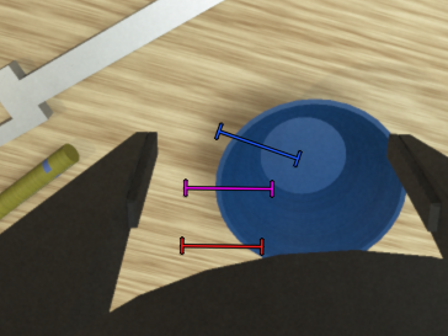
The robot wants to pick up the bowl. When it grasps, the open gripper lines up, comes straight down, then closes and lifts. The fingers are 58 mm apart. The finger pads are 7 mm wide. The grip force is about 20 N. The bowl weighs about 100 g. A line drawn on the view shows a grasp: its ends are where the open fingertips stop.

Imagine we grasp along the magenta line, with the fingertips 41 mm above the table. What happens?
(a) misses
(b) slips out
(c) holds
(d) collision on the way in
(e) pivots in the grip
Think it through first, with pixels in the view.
Open fingertips: [185, 187] and [272, 188]
Way in: clear.
The fingers overlap it by 5 mm from their tips.
Width at the pads: 7 mm
Once gripped, the pads press on it about 20° from head-on.
Weight: about 100 g
Center of mass: [306, 167], 60 mm horizontally from the middle of where it's gripped
That's more twist than the pads can resist.
Answer: e
